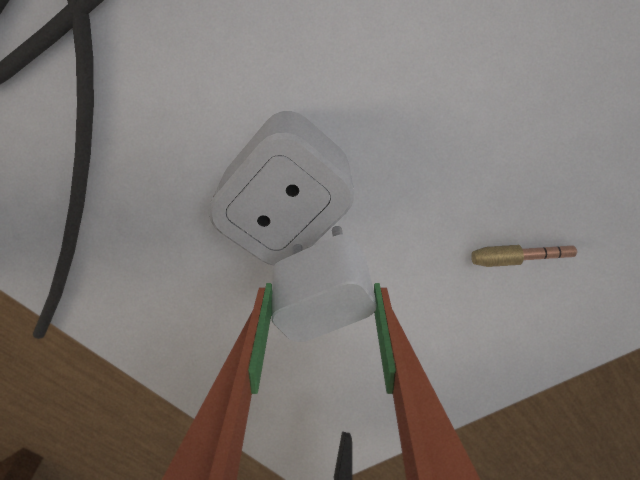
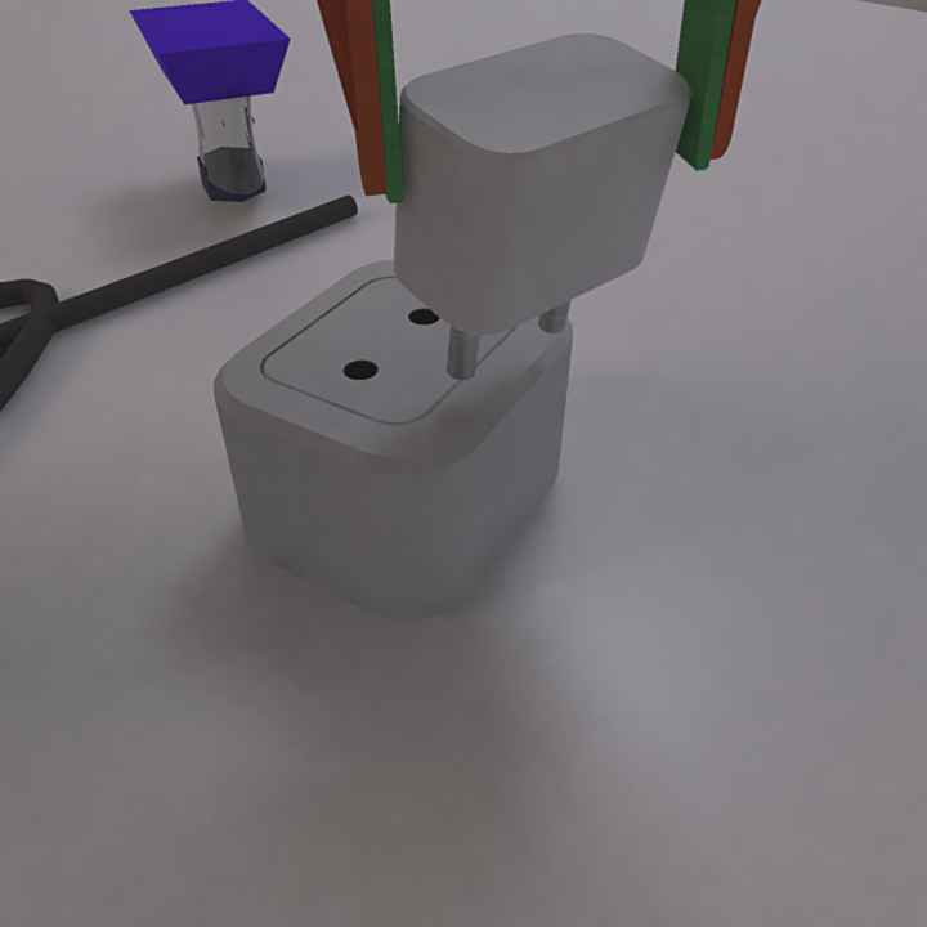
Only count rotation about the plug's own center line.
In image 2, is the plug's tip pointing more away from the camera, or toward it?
away
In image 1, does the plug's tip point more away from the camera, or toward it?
away
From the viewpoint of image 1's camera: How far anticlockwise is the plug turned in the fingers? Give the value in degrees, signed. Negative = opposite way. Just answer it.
28
